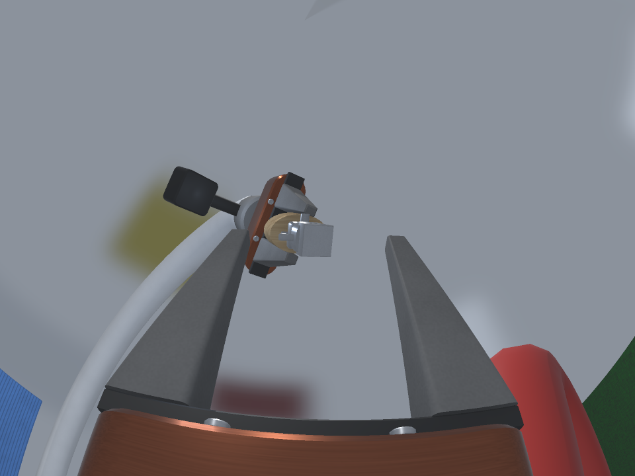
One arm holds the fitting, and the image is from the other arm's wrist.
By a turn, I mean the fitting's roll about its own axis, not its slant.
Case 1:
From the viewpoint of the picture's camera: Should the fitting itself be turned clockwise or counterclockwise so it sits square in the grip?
Clockwise

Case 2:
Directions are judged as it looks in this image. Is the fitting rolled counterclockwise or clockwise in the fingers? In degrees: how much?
Counterclockwise, 18°

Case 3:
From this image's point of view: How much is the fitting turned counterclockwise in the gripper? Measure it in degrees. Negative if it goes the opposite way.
18
